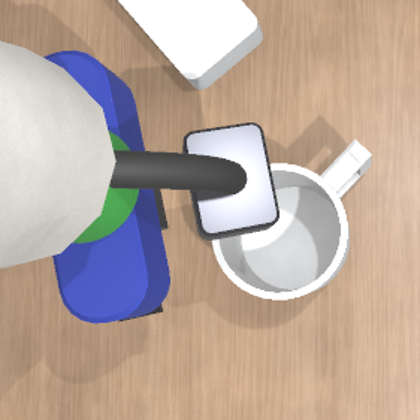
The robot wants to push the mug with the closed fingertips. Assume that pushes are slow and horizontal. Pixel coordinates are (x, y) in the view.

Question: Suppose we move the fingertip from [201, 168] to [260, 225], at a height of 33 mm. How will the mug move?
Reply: It slides, and turns counterclockwise by about 40° (seen from above).
